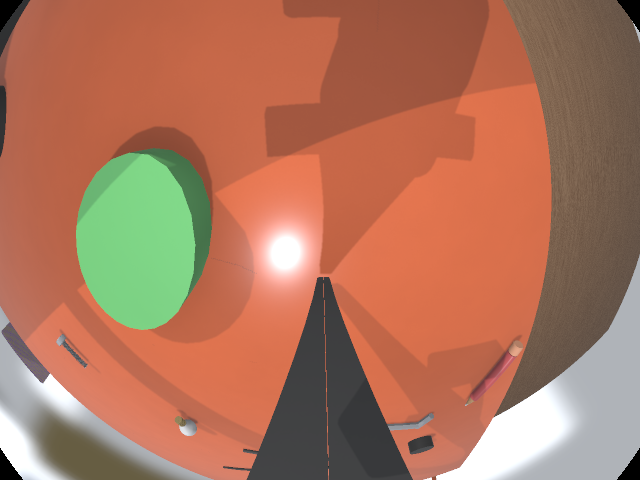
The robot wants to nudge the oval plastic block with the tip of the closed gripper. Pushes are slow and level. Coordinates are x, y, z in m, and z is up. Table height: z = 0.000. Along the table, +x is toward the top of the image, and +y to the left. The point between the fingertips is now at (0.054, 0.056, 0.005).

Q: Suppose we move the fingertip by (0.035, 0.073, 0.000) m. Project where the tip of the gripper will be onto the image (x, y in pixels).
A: (175, 216)

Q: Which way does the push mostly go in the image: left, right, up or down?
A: left

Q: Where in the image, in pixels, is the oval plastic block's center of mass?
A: (131, 253)

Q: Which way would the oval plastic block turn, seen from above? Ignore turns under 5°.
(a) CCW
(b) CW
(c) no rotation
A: a
